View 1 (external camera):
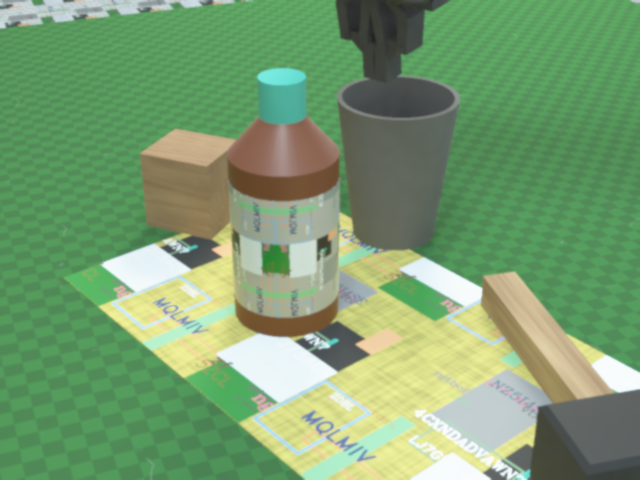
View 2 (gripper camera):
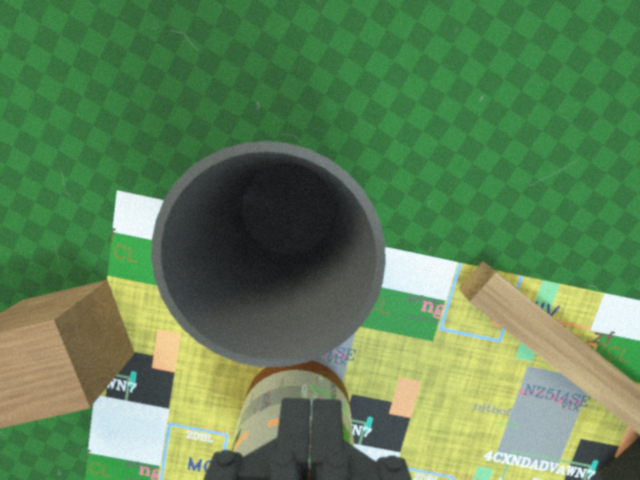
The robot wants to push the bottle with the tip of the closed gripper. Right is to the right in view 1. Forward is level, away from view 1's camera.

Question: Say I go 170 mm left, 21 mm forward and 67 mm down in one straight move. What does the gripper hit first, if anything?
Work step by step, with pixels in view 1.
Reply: Path of the gripper's tip: (382, 75) to (133, 158)
Height above the table: 138 mm to 71 mm
Nothing is in the way.
Answer: Nothing
